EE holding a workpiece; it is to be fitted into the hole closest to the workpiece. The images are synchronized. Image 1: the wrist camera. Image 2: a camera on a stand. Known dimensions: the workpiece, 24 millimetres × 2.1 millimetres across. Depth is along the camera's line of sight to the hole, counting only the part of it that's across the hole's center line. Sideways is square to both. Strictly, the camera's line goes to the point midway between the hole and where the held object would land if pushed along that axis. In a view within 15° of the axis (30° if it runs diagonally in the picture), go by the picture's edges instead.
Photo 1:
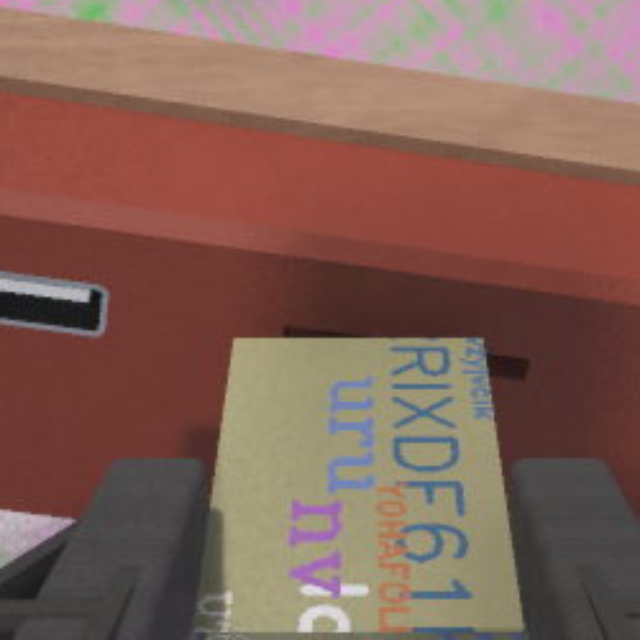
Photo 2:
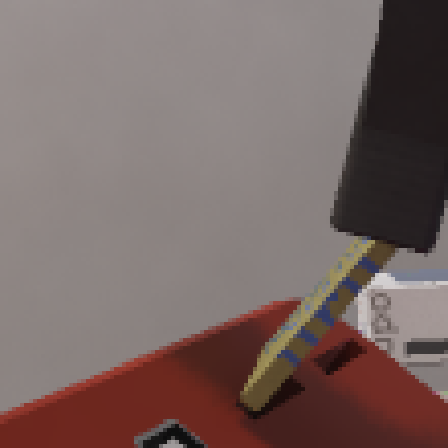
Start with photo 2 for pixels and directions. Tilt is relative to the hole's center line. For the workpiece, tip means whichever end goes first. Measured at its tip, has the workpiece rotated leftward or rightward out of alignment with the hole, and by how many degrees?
Leftward, 2°
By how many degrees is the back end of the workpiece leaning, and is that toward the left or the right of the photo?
2°, toward the right.
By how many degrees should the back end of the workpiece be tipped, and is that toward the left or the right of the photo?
2°, toward the left.
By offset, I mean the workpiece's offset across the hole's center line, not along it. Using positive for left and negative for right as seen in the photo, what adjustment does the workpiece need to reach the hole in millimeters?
-2.0 mm
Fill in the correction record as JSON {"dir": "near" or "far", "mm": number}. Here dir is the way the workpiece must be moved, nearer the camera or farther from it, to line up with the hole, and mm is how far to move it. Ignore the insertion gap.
{"dir": "far", "mm": 4.9}
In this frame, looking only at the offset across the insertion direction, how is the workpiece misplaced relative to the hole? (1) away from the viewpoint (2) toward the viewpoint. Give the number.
2
